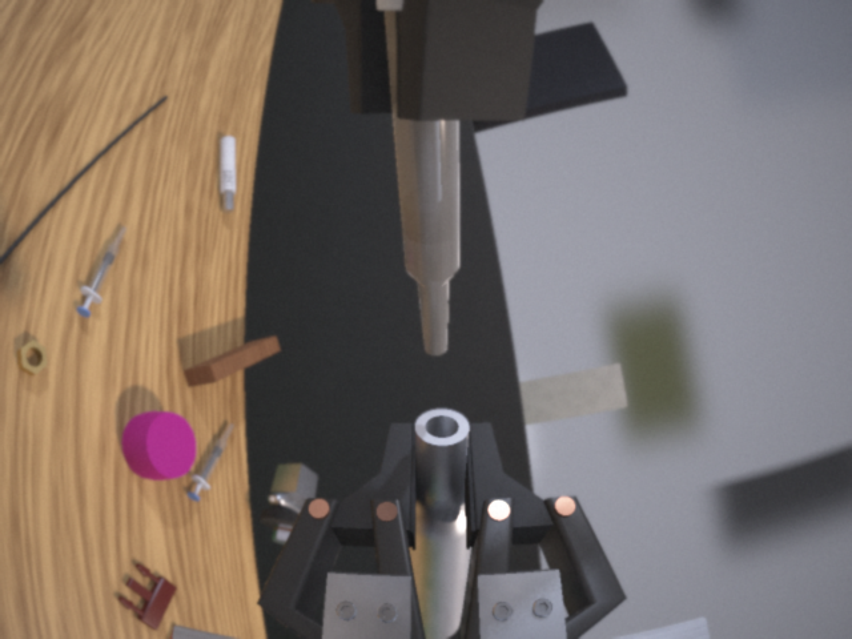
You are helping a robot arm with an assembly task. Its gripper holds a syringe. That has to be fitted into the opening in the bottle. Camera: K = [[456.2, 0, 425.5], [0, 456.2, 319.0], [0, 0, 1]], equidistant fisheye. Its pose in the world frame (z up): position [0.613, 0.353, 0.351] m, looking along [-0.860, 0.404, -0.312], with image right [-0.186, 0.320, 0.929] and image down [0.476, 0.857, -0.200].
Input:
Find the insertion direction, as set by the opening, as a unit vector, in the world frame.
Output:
[0.00, 0.95, -0.33]
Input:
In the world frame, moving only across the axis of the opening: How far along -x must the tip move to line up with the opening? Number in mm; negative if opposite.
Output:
-3
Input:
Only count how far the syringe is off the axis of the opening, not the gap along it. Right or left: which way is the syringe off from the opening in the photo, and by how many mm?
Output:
Left, 2 mm
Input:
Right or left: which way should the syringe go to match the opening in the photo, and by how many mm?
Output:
Right, 2 mm
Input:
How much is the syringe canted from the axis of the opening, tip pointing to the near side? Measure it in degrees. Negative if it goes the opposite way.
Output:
-15
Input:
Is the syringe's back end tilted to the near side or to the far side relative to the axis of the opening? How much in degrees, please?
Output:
near side, 15°
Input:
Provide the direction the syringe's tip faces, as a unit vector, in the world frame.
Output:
[-0.26, 0.91, -0.32]
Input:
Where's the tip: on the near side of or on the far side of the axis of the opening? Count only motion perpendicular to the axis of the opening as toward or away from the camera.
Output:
far side
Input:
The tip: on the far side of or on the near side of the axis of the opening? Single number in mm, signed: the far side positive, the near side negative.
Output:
3
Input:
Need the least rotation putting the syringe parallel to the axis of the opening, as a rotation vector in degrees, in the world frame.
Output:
[0, -5, -14]
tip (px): [435, 347]
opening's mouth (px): [442, 426]
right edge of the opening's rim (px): [458, 426]
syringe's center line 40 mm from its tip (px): [428, 171]
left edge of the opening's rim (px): [425, 426]
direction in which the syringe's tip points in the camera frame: [0.04, 0.72, 0.69]
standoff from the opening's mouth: 20 mm
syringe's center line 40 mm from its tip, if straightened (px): [437, 153]
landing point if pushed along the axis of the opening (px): [434, 417]
